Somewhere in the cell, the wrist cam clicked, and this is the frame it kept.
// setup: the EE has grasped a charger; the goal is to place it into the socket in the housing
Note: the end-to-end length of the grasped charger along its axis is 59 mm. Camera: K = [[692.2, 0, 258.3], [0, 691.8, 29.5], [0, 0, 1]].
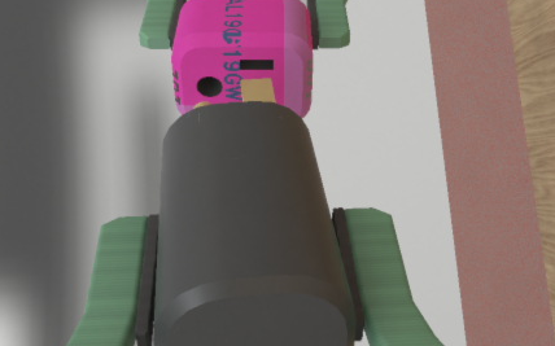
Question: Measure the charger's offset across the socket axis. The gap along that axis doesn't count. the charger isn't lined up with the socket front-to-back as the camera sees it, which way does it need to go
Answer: back, away from the camera
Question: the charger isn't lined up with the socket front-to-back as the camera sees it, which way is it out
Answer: forward, toward the camera
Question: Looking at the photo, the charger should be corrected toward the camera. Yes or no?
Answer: No
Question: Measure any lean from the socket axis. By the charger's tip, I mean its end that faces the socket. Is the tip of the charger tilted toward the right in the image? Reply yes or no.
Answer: no
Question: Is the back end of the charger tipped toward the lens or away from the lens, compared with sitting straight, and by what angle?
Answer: Toward the lens, 5.0°
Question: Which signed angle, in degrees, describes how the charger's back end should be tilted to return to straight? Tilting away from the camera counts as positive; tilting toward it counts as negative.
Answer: +5.0°
